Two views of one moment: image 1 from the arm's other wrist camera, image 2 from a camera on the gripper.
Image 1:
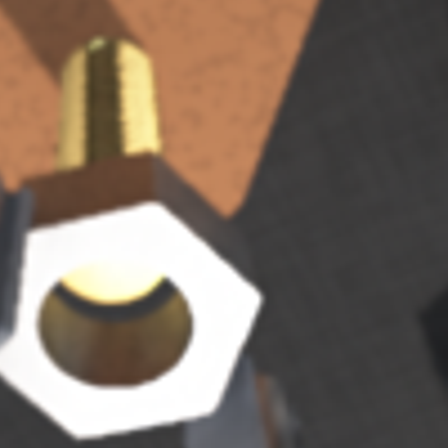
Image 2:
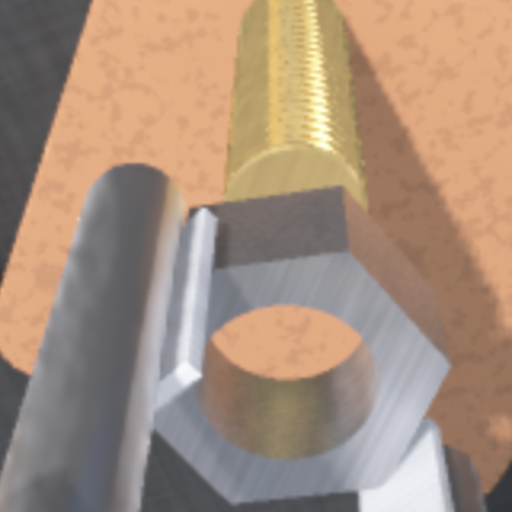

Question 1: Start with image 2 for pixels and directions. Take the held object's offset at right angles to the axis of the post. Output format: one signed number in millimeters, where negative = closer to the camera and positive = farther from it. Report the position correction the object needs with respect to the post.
-5

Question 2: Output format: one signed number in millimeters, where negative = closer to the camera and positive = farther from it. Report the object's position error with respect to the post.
5

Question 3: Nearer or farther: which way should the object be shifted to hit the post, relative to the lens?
Nearer

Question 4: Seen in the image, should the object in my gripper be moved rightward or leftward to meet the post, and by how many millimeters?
Rightward, 1 mm
